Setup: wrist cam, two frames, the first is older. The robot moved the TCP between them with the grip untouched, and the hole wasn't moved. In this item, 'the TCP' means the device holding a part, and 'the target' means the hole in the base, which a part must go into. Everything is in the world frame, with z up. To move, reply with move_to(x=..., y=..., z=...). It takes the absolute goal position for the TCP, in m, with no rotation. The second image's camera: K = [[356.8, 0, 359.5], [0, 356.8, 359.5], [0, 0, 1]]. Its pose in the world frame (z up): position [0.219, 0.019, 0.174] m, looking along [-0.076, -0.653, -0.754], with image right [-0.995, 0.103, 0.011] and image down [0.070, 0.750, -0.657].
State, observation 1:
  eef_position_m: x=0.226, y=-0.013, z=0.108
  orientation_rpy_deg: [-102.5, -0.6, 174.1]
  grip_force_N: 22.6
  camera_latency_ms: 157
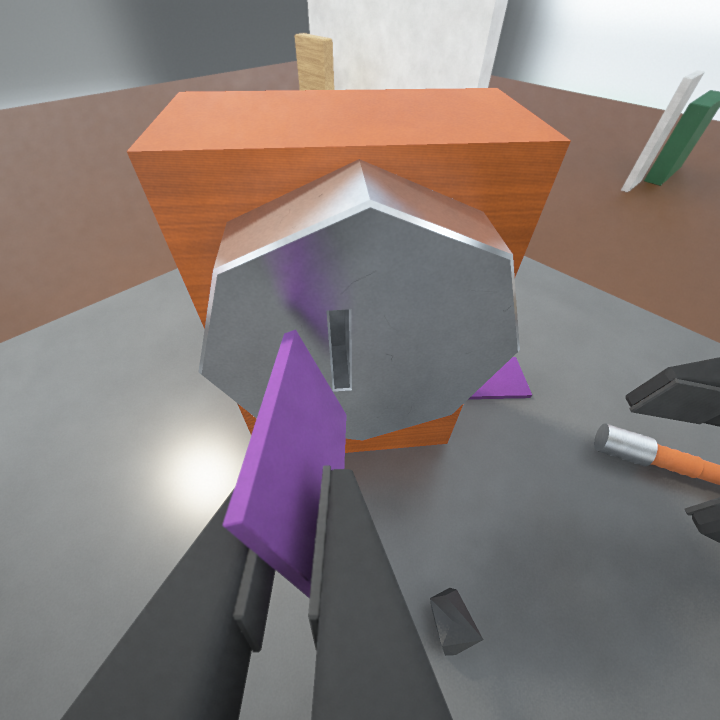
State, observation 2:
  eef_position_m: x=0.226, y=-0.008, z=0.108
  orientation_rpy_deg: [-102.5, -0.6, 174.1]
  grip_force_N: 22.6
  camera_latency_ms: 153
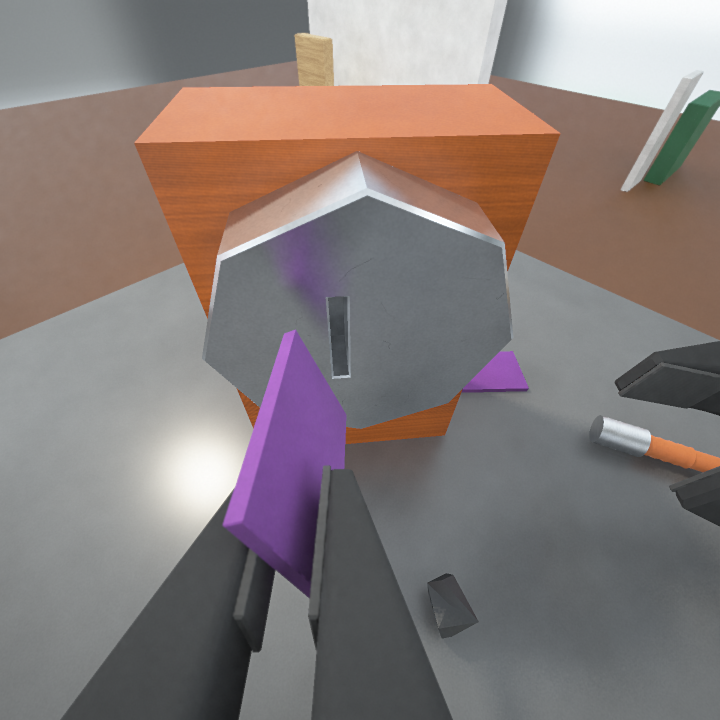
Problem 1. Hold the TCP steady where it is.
move_to(x=0.226, y=-0.008, z=0.108)
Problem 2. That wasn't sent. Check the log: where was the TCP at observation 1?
x=0.226, y=-0.013, z=0.108
